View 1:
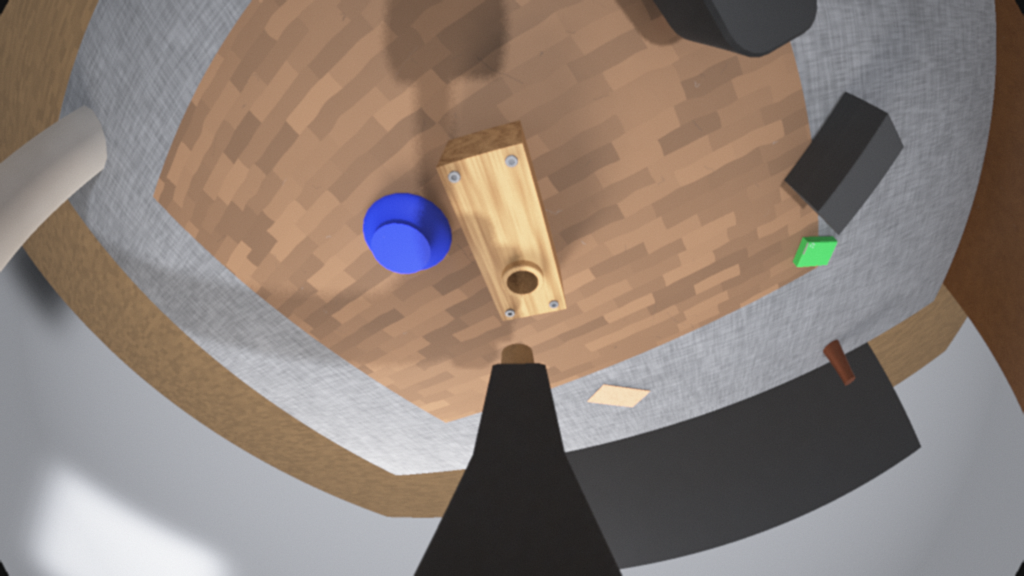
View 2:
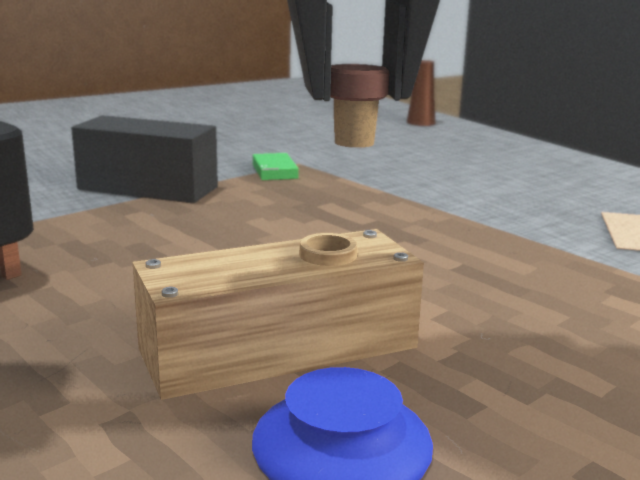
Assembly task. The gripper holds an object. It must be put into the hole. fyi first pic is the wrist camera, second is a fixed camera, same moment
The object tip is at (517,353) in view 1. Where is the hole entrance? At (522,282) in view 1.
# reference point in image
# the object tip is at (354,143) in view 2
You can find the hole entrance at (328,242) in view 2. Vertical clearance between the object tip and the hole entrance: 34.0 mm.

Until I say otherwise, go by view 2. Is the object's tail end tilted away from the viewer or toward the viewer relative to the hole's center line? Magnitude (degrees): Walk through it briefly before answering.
If it were straight, the object would be seen about 76° from end-on
It's seen about 78° from end-on
Its tail end leans 78 - 76 = 2° away from the viewer, so its leading end points toward the viewer
Final answer: 2° away

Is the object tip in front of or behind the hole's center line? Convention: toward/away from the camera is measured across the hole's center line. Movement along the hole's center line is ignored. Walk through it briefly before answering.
View 2: leading end at (354,143), hole at (328,242)
View 1: leading end at (517,353), hole at (522,282)
Let g be the gap along the axis, d the offset away from view 2's camera, and s the offset to the right in view 2
s ≈ 7.1 mm
In view 2 it looks 31.0 mm out along the axis: 0.93 g + 0.37 d - 0.01 s = 31.0
In view 1 it looks -3.2 mm across the axis (right is positive): 0.98 d - 0.22 s = -3.2
Solving: g = 34.1 mm, d = -1.7 mm
Final answer: In front

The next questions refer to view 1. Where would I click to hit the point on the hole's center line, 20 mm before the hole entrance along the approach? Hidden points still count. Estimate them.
(523,315)

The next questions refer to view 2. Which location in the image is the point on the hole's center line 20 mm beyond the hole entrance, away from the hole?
(330,184)

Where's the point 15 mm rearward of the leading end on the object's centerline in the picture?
(356,94)

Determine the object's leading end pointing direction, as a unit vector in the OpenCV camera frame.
[-0.03, 0.94, 0.33]

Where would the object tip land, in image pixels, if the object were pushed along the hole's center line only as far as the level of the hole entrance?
(350,245)

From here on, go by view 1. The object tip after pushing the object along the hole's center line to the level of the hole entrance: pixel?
(516,293)
